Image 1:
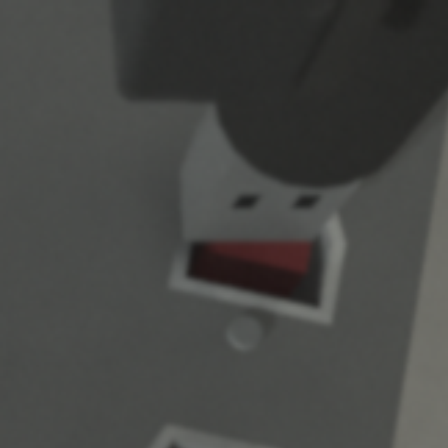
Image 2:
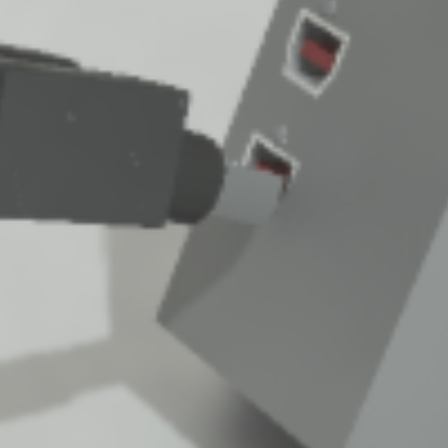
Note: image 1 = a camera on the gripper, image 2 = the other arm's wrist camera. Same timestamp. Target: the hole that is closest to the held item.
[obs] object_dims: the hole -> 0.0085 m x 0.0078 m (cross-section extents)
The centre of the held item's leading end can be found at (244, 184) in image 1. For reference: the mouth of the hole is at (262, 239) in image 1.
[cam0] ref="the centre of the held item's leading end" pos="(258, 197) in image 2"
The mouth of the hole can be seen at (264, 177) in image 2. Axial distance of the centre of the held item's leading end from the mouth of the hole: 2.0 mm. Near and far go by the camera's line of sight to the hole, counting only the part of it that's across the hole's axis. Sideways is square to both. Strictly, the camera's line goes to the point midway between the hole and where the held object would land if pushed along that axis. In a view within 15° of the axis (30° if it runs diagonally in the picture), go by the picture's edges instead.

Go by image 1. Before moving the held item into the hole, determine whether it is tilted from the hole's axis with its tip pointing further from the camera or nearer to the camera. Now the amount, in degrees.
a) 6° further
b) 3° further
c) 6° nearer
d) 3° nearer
a
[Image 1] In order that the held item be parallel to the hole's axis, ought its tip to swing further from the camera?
no
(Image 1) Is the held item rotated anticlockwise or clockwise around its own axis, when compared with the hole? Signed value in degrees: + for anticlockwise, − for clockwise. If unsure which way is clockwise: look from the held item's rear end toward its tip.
+14
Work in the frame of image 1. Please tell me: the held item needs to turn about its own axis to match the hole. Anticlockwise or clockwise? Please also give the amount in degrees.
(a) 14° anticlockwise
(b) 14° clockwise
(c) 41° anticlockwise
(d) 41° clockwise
b
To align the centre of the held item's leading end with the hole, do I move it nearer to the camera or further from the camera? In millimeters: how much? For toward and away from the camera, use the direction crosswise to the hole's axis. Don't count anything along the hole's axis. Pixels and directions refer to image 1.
1.4 mm nearer
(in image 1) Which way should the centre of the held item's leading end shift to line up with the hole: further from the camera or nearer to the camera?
nearer
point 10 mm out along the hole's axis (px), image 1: (317, 147)
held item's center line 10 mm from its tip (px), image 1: (297, 106)
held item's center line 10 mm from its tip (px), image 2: (206, 183)
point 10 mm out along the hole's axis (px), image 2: (210, 171)
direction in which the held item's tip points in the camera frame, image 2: [0.60, 0.16, 0.78]
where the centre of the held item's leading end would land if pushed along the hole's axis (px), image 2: (268, 198)
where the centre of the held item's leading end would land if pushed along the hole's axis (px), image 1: (234, 202)
